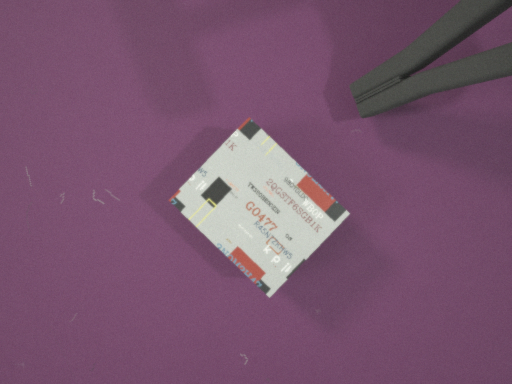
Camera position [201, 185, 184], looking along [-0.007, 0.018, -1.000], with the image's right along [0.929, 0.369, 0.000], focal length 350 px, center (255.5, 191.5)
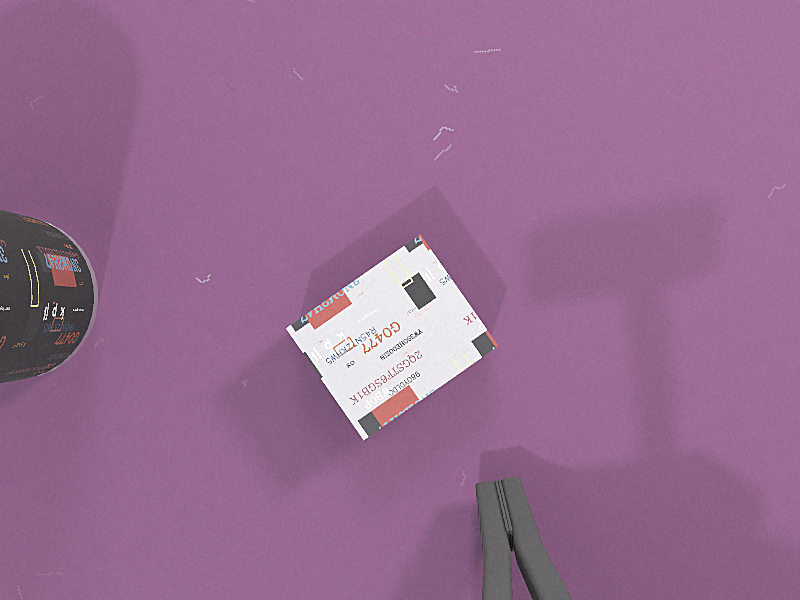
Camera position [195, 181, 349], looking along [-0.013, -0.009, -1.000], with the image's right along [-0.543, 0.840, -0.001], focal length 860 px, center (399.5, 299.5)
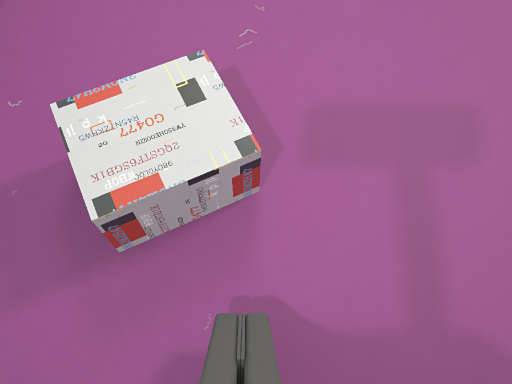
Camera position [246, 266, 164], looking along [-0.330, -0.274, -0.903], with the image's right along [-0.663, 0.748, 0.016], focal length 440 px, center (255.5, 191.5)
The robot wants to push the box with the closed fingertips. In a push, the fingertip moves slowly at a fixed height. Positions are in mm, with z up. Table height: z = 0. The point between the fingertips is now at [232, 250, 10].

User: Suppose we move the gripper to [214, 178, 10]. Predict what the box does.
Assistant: It slides, and turns clockwise by about 30° (seen from above).

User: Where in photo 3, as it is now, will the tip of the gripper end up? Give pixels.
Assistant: [137, 170]

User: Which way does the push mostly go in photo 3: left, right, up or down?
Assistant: up

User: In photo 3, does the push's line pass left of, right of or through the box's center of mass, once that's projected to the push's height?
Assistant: Left of it

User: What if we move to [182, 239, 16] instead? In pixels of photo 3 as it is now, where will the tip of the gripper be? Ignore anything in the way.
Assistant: [309, 201]

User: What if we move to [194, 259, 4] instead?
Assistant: [327, 268]

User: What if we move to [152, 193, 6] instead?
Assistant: [268, 100]
